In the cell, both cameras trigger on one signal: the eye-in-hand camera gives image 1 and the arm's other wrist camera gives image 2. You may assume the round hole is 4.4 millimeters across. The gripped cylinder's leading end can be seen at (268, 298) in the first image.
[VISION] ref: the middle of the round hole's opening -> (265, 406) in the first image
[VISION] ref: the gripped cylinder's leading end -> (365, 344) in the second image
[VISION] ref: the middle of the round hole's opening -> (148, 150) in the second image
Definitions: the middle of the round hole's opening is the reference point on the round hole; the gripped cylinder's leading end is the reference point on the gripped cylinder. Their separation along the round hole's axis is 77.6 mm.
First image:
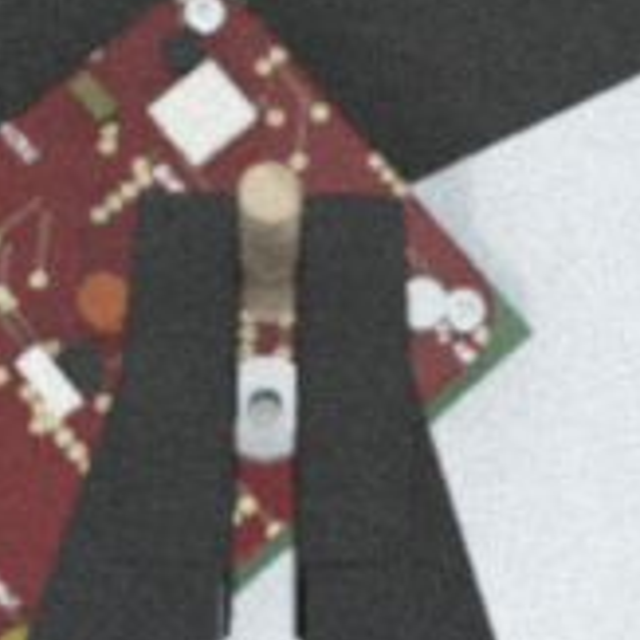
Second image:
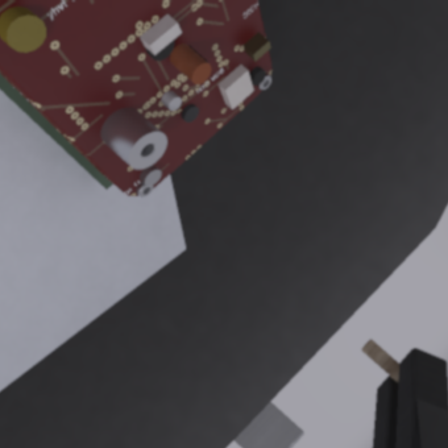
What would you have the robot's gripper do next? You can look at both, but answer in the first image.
It's lined up and straight, so slide it straight in.
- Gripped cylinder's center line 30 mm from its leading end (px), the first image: (269, 221)
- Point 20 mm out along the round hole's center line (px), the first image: (265, 386)
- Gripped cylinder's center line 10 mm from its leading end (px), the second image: (394, 369)
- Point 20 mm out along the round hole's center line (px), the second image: (203, 199)
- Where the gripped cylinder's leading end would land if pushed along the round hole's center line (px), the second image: (148, 151)
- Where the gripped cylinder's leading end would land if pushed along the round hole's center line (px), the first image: (266, 406)
